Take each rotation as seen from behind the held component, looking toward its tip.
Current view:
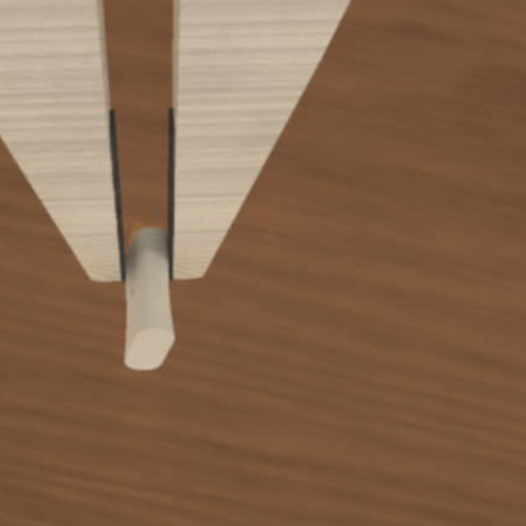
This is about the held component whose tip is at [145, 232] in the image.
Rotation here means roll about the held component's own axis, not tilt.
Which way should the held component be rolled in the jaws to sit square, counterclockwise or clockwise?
Counterclockwise
